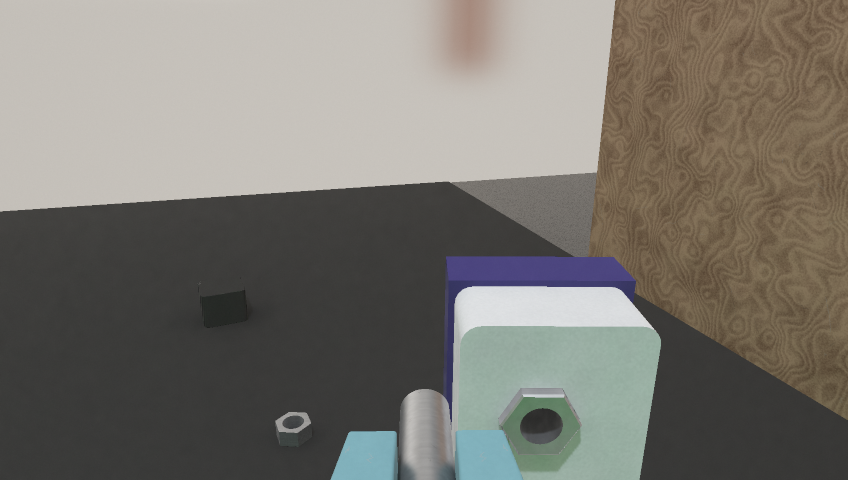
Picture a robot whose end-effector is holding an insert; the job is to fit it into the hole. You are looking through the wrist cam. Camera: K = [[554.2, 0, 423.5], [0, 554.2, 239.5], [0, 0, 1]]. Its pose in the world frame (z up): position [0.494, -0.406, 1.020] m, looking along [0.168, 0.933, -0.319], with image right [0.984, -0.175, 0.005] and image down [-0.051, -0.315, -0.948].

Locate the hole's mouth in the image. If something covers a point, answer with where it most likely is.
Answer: [541, 426]

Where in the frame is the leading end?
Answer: [424, 409]

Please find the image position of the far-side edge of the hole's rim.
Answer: [544, 443]

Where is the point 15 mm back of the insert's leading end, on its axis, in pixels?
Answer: [426, 476]

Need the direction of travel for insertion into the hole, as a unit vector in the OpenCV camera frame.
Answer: [0.00, -0.32, 0.95]

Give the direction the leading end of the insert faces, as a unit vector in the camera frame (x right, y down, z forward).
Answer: [-0.02, -0.33, 0.94]

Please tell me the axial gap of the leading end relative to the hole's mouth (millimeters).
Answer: 23 mm

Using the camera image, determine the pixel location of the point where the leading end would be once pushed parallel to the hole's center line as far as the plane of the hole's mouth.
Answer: [424, 341]

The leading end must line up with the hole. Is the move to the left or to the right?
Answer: right

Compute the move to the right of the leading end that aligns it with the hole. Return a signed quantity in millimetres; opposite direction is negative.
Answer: 21

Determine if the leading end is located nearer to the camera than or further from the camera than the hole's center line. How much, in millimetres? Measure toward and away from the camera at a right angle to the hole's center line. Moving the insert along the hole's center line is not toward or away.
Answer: nearer, 25 mm

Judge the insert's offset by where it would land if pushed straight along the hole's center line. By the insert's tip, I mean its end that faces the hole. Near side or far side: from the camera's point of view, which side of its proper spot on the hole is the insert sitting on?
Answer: Near side

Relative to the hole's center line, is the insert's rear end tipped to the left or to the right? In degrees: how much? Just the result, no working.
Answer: 0 degrees

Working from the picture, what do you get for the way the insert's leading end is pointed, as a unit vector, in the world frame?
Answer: [0.16, 0.99, 0.01]

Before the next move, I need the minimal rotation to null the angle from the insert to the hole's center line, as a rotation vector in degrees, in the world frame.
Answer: [-1, 0, -1]

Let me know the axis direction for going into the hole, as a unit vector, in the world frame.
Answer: [0.17, 0.99, 0.00]

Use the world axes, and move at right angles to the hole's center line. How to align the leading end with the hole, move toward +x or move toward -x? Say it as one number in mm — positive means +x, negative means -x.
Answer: 25
